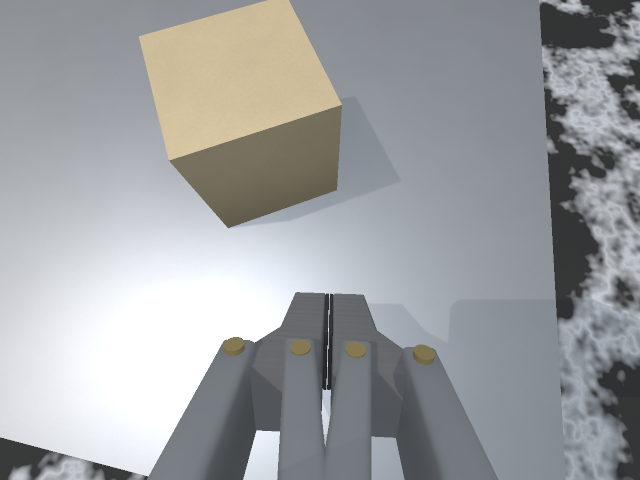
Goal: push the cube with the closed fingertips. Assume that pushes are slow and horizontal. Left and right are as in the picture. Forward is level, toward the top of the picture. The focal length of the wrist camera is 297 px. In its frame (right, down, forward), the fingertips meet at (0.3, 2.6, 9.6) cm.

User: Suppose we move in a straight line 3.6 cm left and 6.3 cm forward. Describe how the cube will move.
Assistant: It slides, and turns clockwise by about 25° (seen from above).

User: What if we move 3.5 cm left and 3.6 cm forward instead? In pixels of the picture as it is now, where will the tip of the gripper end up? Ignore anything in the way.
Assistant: (232, 218)

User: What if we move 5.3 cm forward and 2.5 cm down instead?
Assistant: (327, 205)

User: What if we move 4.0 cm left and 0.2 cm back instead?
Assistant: (205, 326)

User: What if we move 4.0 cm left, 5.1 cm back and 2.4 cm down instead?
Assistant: (214, 476)
